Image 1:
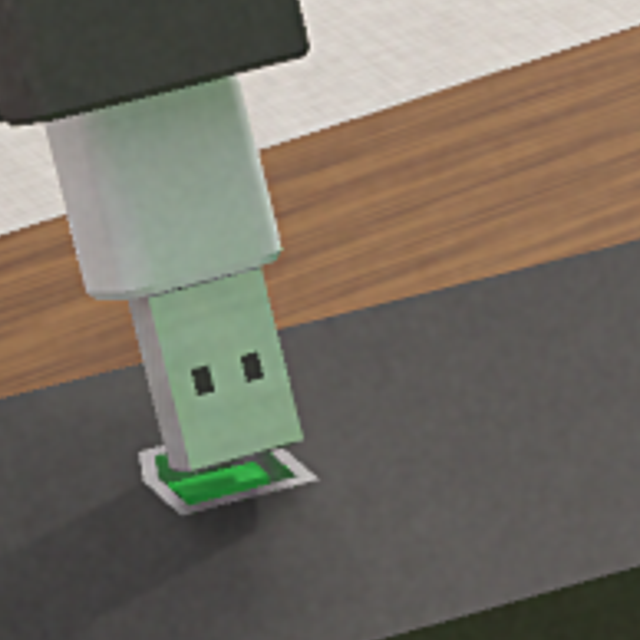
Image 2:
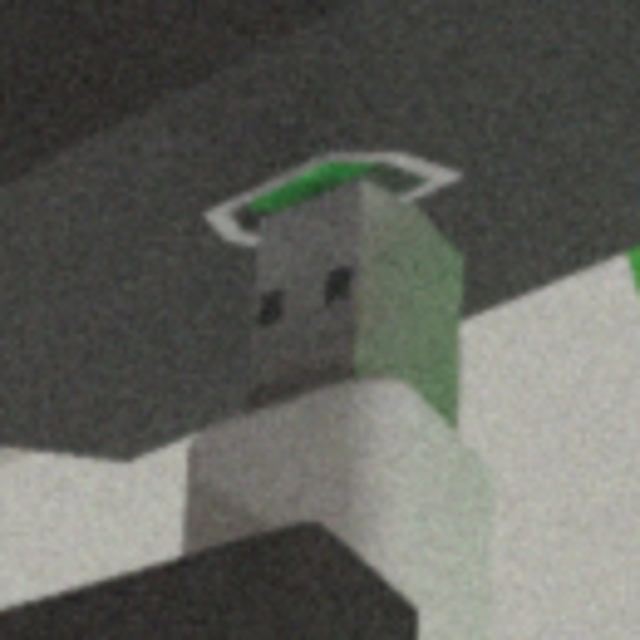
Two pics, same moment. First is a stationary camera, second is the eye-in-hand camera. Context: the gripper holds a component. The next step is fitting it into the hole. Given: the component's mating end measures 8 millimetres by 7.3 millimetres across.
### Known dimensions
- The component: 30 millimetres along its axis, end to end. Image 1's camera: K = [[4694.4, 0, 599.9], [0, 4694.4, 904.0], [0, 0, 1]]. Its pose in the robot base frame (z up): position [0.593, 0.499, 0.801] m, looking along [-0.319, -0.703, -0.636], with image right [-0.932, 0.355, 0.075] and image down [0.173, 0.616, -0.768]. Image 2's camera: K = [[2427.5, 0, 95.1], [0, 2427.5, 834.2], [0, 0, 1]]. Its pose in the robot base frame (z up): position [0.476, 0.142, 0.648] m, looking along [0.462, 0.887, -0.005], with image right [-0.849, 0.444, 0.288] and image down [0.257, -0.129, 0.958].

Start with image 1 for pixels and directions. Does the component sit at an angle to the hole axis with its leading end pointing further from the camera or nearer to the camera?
Nearer
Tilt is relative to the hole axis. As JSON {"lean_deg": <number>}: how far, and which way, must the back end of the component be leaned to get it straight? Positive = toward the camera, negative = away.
{"lean_deg": 21}
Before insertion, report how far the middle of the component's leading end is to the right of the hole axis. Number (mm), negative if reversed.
0.8
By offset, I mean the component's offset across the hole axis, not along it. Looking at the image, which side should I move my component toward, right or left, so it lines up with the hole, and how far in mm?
Left, 0.8 mm
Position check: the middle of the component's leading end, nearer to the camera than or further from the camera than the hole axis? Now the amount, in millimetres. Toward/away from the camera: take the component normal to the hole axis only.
Nearer, 1.5 mm
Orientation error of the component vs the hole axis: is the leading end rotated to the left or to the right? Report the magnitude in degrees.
Right, 12°
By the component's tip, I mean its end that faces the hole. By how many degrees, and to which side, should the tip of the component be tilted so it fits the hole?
12° to the left
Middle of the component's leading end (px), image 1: (230, 456)
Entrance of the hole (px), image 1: (217, 468)
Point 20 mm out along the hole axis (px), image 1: (206, 192)
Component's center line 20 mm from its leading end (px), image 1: (156, 159)
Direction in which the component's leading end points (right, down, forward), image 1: [0.22, 0.95, 0.22]
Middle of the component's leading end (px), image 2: (350, 238)
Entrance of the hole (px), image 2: (321, 199)
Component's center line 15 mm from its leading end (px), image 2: (338, 510)
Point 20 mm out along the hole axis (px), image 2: (416, 610)
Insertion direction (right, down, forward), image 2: [-0.21, -0.97, 0.11]
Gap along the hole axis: 1.7 mm
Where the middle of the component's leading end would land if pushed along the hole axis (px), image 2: (342, 205)
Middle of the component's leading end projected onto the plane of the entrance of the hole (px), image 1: (231, 479)
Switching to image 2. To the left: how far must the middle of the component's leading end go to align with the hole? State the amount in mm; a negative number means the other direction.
0.9
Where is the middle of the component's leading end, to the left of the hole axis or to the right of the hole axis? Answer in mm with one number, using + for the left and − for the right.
-0.9
